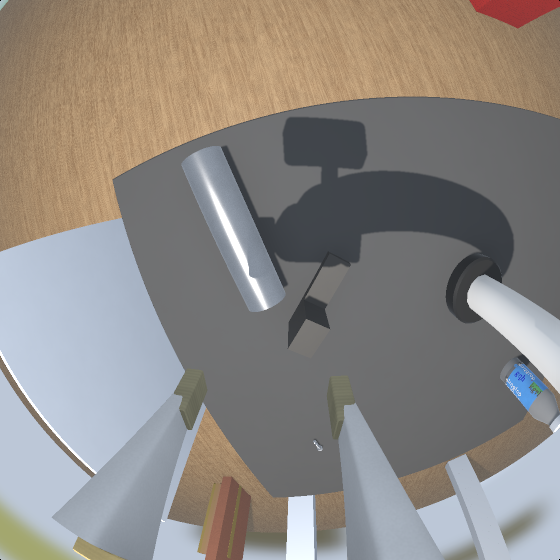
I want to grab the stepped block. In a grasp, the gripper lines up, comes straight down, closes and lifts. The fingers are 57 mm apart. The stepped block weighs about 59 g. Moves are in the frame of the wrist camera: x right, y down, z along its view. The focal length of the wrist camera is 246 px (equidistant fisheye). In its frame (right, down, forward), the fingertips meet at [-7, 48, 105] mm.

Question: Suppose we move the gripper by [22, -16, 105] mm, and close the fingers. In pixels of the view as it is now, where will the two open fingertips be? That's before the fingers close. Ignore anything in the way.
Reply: [265, 316] and [331, 317]

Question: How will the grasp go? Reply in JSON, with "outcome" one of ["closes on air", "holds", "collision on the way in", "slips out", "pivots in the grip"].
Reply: {"outcome": "closes on air"}
